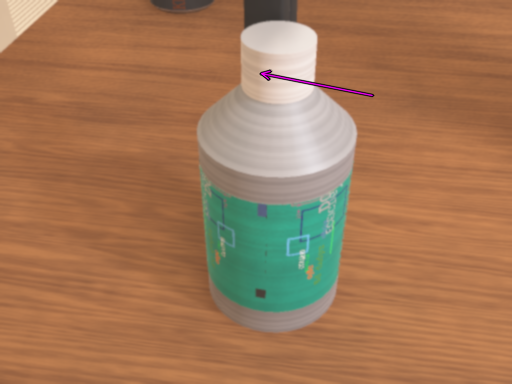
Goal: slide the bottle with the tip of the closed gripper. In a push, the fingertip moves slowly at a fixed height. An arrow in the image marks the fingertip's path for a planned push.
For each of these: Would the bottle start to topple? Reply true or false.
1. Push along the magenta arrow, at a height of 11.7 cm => true
